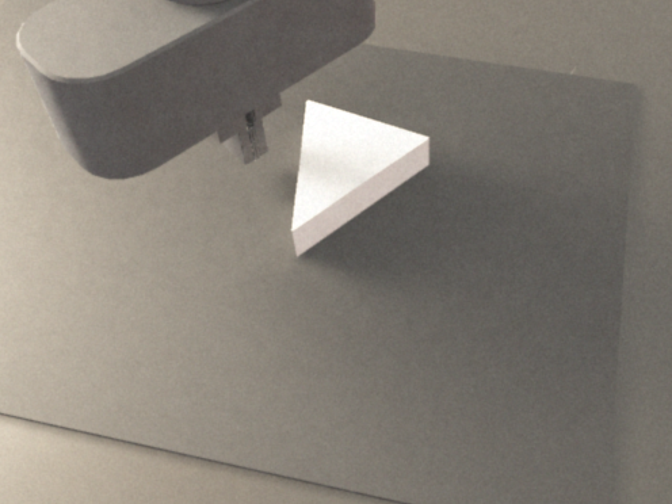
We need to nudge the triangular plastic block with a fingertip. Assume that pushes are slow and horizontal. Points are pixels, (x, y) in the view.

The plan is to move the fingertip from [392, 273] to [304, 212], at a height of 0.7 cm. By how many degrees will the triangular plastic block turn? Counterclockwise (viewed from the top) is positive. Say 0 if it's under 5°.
-27
